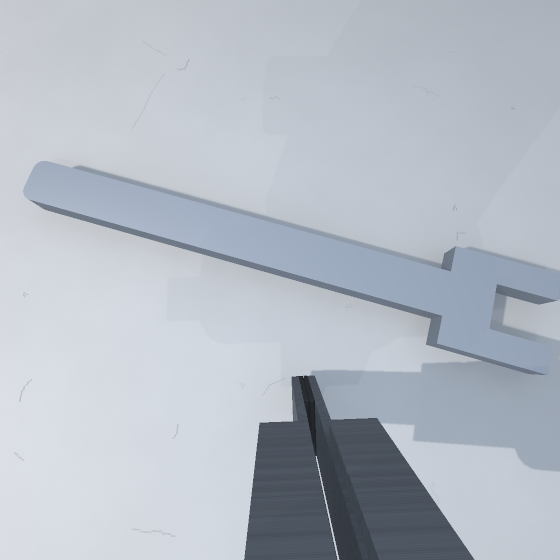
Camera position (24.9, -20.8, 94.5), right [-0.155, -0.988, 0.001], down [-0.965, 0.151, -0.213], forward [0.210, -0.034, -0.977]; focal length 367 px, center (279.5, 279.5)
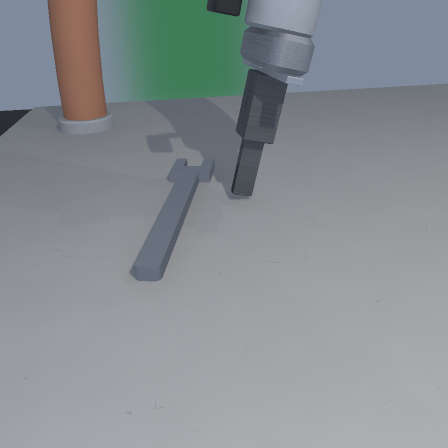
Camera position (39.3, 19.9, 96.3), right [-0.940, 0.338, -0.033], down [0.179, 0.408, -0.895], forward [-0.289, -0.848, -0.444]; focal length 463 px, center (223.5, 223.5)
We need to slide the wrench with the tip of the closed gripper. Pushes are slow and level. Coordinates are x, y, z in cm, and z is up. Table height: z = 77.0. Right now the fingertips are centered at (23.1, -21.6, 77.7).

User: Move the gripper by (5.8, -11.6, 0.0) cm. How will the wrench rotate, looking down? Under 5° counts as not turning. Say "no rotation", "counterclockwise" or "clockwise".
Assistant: counterclockwise
